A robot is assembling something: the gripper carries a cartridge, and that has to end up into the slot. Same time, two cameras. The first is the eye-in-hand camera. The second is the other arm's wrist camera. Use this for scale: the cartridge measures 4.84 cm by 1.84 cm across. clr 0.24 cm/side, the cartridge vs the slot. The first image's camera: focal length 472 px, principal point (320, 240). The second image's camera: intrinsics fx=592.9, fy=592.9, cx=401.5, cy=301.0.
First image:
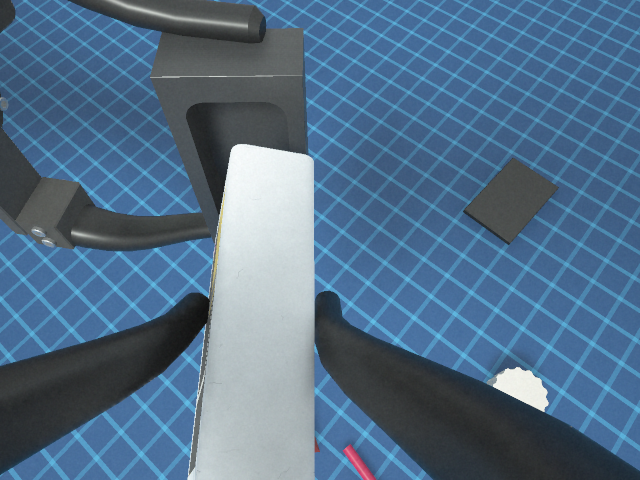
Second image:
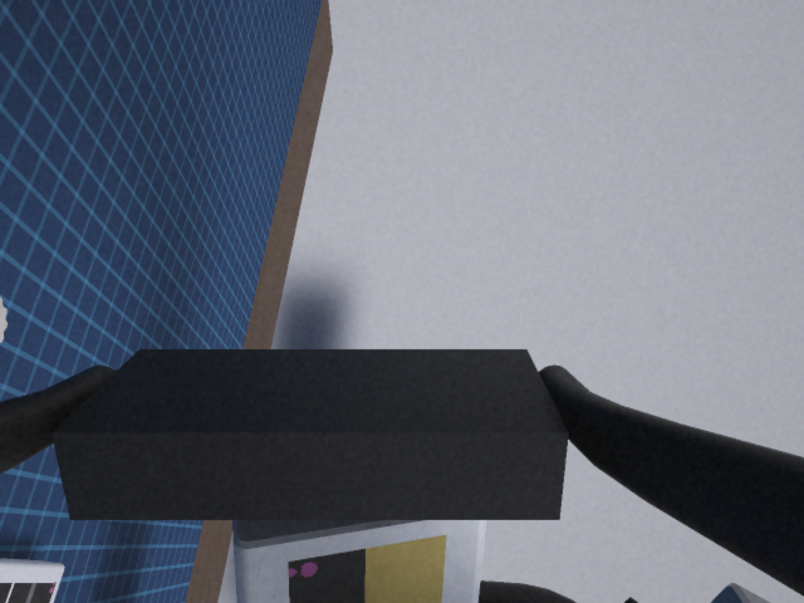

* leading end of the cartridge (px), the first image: (257, 206)
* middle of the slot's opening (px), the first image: (249, 178)
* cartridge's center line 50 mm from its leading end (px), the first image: (244, 408)
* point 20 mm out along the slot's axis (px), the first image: (243, 241)
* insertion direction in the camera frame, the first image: [-0.01, -0.85, 0.52]
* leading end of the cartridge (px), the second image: (360, 494)
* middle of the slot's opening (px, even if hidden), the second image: (357, 461)
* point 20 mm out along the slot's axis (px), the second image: (359, 548)
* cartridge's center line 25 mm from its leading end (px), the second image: (358, 594)
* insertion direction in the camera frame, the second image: [0.00, -0.95, -0.32]
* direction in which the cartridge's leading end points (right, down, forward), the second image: [0.04, -0.95, -0.32]
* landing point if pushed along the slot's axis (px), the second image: (359, 452)
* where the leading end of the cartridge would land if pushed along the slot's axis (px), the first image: (260, 177)
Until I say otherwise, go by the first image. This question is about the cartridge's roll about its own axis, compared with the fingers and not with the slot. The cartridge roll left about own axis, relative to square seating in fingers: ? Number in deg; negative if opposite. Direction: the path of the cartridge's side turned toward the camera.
-16
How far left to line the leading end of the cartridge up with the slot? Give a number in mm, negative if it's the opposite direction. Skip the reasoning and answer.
2.9
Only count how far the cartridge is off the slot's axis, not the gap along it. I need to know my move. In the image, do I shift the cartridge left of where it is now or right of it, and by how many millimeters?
Left of it, 2.9 mm
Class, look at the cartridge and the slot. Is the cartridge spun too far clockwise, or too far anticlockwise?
clockwise
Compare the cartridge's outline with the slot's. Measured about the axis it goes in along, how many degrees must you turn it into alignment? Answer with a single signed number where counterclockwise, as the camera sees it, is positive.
+16 degrees
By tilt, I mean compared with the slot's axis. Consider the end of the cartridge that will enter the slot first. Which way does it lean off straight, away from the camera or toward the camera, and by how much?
Toward the camera, 2°
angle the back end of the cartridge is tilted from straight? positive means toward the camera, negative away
-2°
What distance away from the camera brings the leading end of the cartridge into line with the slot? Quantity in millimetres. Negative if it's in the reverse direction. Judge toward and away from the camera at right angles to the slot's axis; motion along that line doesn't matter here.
0.6
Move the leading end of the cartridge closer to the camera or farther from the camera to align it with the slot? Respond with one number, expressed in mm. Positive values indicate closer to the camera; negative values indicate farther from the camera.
-0.6
